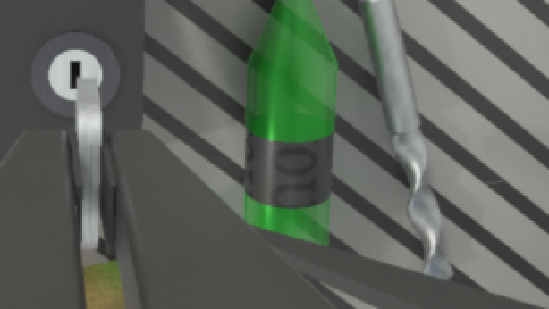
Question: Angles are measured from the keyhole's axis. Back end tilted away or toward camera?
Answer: toward

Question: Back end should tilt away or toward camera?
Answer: away

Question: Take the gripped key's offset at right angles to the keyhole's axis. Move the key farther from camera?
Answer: Yes

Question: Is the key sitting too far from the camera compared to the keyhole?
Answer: No

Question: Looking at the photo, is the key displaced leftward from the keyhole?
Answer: No

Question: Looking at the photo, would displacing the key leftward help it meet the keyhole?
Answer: Yes
